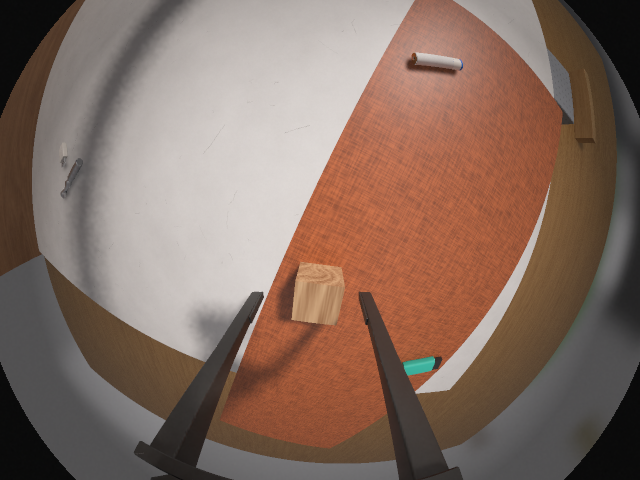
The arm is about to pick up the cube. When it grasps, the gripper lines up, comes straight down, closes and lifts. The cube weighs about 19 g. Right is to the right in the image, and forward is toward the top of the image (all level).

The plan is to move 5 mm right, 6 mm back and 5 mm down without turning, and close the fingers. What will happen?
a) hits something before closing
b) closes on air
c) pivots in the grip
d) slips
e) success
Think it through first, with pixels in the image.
Open fingertips: (273, 298) and (363, 298)
Their height above the table: 22 mm
Way in: clear.
The fingers overlap it by 9 mm from their tips.
Width at the pads: 31 mm
Once gripped, the pads press on it about 10° from head-on.
Weight: about 19 g
Center of mass: (317, 292), 2 mm horizontally from the middle of where it's gripped
The pads can hold that.
Answer: e

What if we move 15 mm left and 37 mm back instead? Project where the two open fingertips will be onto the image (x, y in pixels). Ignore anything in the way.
(251, 332) and (333, 336)

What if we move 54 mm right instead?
(343, 295) and (430, 290)

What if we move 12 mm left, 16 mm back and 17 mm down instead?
(256, 299) and (338, 300)

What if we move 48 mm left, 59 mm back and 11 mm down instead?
(226, 338) and (294, 344)

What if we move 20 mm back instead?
(267, 316) and (356, 317)

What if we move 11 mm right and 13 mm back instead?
(280, 310) and (372, 309)

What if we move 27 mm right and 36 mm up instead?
(296, 330) and (414, 325)
